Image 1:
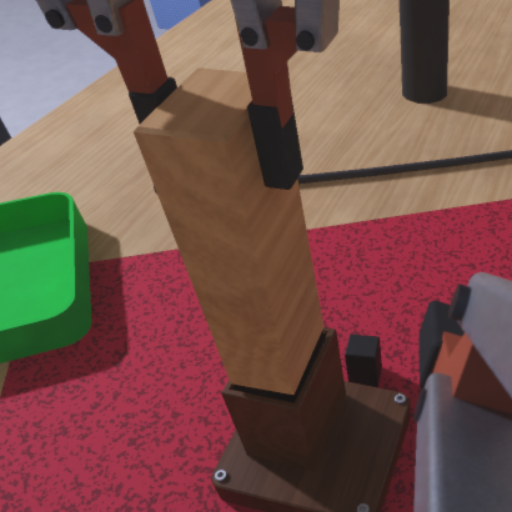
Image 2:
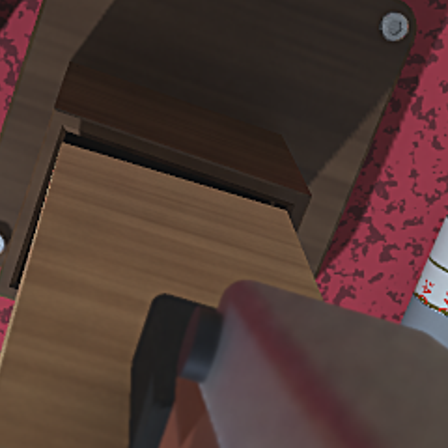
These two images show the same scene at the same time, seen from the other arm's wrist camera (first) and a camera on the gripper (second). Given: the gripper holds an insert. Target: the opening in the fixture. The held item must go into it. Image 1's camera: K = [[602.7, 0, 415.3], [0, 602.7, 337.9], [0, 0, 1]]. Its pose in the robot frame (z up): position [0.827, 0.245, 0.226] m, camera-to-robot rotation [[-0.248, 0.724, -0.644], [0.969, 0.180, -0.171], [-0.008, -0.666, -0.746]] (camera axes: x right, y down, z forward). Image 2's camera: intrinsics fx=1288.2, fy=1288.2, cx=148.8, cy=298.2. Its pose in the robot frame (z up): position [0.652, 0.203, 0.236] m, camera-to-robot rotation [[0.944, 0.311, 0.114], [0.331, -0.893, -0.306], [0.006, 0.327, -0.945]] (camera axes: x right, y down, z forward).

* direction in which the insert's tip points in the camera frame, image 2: [-0.01, -0.33, 0.95]
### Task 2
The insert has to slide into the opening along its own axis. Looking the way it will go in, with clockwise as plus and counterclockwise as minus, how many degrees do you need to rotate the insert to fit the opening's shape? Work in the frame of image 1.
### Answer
+2°
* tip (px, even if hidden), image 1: [279, 355]
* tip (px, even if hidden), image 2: [150, 251]
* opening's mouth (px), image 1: [281, 359]
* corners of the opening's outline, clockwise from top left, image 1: [269, 321], [326, 332], [293, 401], [231, 388]
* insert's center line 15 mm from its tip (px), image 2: [150, 278]
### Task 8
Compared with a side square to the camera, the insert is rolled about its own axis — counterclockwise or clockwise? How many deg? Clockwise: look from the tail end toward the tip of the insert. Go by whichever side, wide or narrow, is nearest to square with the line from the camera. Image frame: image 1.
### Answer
32° clockwise
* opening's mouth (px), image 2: [150, 246]
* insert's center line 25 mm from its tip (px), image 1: [269, 316]
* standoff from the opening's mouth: 2.5 mm
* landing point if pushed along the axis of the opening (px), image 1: [280, 359]
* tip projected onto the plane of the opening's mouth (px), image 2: [150, 246]
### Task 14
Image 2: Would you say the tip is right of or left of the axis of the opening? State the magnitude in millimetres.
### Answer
0.1 mm left
